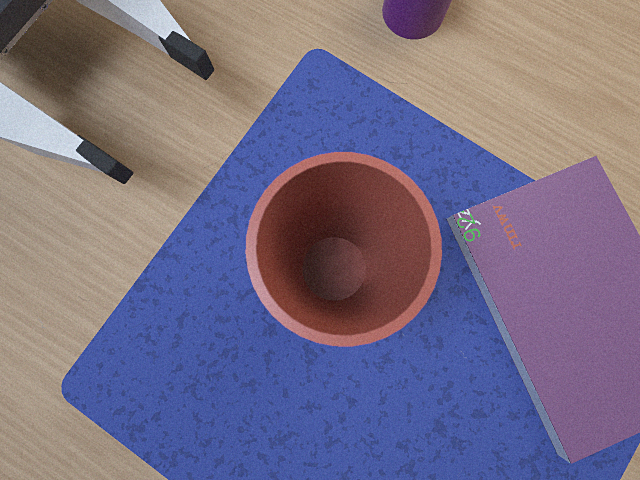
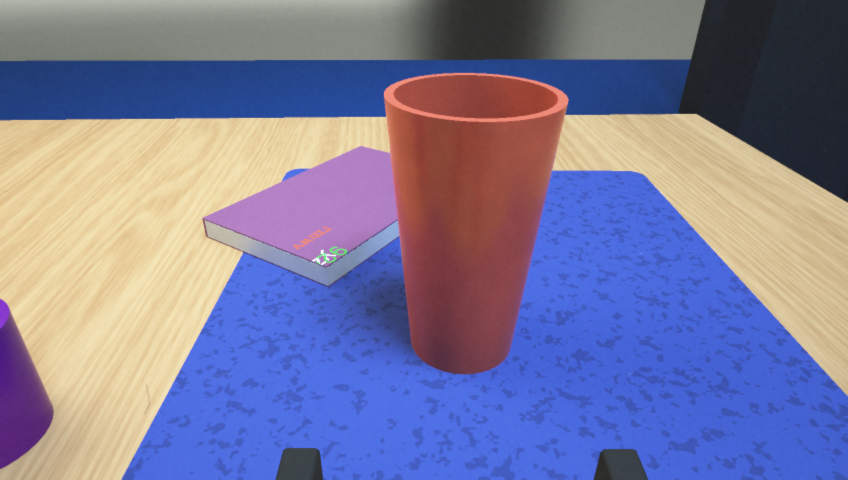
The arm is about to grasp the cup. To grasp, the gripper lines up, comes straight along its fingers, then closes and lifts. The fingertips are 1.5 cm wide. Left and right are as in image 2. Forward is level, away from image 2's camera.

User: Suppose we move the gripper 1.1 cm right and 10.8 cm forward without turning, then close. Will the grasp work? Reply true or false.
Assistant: true
